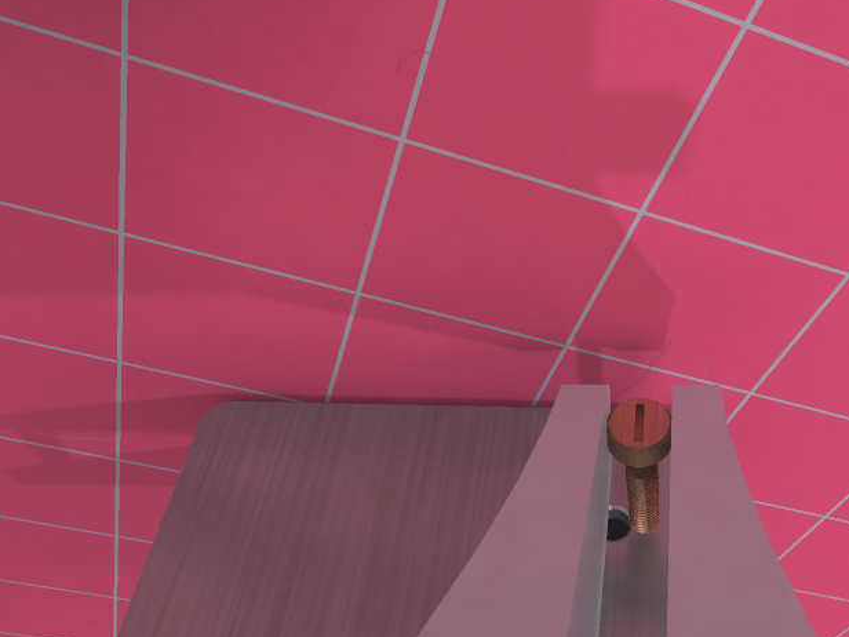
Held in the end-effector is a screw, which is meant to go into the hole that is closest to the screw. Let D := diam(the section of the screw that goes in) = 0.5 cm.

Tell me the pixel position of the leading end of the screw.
(644, 520)
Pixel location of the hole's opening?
(613, 523)
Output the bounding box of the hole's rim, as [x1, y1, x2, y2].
[595, 507, 630, 538]
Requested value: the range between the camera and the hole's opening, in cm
16.8 cm
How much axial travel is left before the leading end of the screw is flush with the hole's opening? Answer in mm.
4.1 mm
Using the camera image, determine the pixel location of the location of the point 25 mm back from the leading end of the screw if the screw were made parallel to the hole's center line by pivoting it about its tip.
(646, 434)
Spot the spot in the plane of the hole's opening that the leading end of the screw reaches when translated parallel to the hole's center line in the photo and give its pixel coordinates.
(644, 532)
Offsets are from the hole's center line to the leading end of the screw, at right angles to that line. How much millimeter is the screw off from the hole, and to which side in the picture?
5.0 mm to the right
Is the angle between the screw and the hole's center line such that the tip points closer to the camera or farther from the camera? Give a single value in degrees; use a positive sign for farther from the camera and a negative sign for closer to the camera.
-3
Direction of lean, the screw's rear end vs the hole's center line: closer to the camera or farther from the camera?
farther
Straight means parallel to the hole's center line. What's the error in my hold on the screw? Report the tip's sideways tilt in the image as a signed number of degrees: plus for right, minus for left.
2°
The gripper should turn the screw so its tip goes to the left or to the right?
So the tip goes to the left.
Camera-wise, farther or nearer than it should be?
Nearer
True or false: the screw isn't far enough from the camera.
True
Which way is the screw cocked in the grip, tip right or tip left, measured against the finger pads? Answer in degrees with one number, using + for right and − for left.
0
